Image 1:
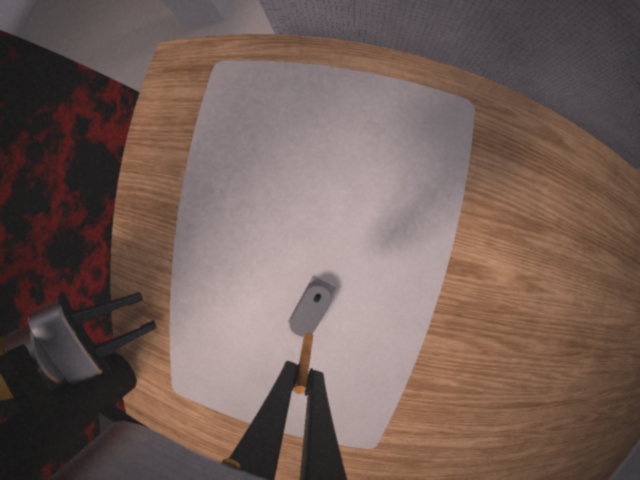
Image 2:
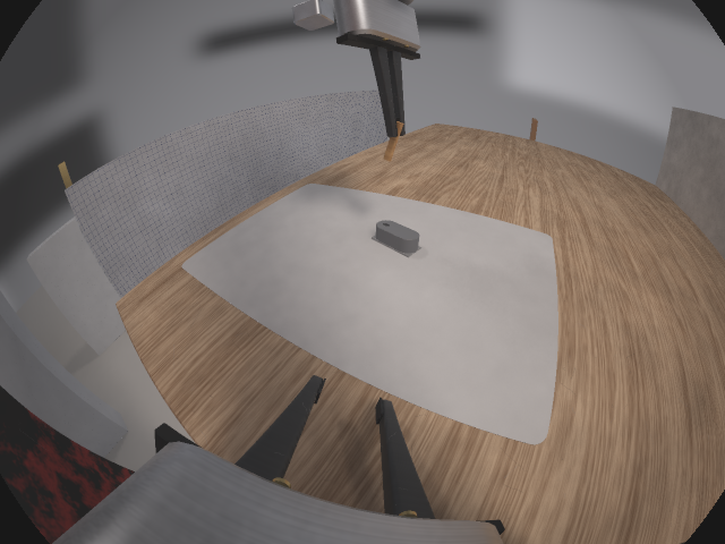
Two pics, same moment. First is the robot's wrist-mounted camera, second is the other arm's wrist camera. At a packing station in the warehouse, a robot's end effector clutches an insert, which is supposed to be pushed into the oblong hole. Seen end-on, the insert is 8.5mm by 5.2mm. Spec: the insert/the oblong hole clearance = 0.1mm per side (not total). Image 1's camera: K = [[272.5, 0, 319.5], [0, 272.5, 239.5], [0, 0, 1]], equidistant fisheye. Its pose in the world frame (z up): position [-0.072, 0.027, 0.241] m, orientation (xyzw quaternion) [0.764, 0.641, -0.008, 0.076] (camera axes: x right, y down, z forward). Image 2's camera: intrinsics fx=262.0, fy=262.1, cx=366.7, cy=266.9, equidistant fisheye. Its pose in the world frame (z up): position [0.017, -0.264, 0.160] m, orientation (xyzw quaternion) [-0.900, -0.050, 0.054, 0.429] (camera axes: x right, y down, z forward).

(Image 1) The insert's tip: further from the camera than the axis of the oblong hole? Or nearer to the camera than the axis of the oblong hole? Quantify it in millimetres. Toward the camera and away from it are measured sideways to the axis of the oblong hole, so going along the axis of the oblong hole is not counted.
1.1 mm nearer
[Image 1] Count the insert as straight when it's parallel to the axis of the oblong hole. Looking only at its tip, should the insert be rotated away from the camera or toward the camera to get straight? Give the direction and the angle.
Away from the camera, 16.5°
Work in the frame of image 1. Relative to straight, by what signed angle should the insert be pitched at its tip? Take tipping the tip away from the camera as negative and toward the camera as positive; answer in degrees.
-16.5°
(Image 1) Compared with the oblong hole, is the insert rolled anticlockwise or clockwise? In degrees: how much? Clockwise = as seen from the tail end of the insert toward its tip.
7.4 degrees anticlockwise
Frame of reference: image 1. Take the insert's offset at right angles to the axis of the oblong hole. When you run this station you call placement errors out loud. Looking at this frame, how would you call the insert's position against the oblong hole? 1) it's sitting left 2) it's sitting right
1
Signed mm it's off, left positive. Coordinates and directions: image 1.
2.8 mm
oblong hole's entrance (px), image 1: (317, 298)
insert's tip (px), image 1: (308, 337)
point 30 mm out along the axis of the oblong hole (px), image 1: (315, 311)
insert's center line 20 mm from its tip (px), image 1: (304, 361)
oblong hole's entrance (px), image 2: (386, 224)
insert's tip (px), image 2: (387, 159)
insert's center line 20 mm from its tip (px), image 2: (393, 141)
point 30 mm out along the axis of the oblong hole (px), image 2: (387, 199)
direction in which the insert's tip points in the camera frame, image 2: [-0.26, 0.70, 0.66]
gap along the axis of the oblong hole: 72.8 mm
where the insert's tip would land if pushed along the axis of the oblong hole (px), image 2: (384, 225)
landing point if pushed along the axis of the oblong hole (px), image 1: (314, 296)
